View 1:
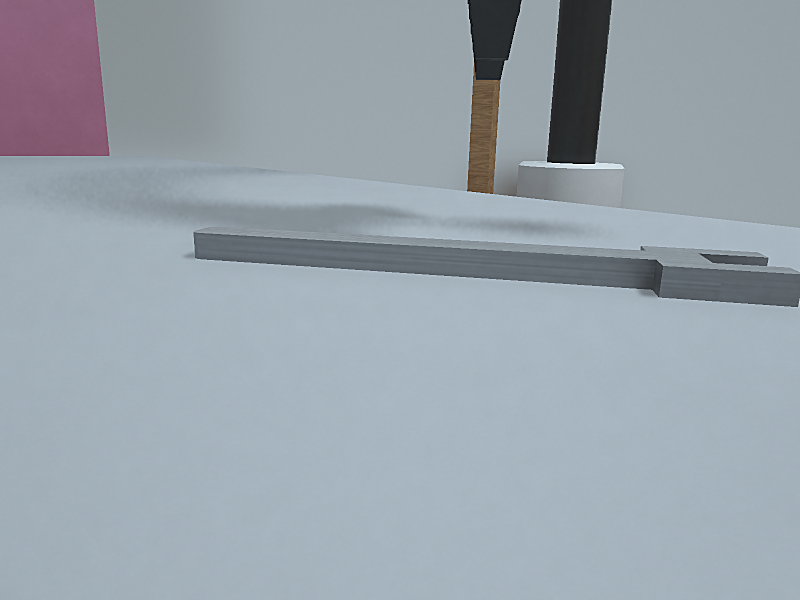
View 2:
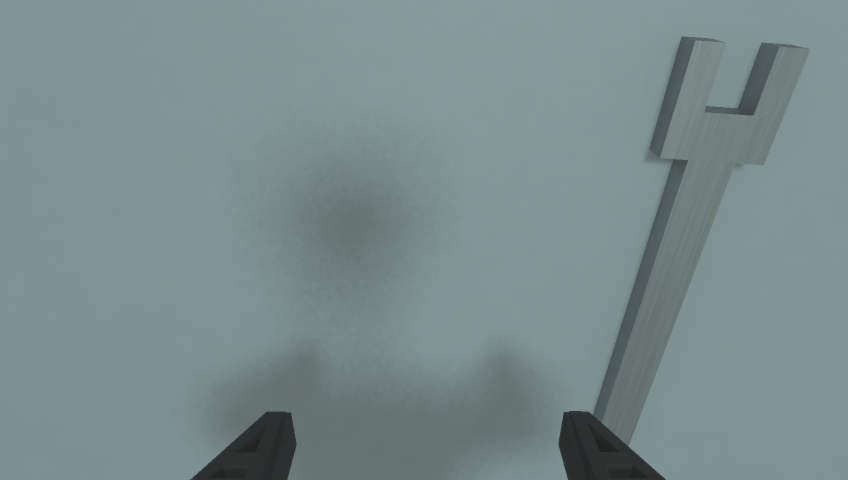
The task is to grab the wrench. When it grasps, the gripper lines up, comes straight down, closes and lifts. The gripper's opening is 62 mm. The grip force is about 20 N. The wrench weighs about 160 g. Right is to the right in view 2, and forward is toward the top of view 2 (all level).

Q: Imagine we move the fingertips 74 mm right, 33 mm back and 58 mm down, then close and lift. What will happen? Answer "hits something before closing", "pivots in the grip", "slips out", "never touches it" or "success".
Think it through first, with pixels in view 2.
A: Open fingertips: (545, 364) and (717, 364)
Their height above the table: 5 mm
Way in: clear.
The fingers overlap it by 3 mm from their tips.
Width at the pads: 14 mm
Once gripped, the pads press on it head-on.
Weight: about 160 g
Center of mass: (662, 280), 36 mm horizontally from the middle of where it's gripped
The pads can hold that.
Answer: success
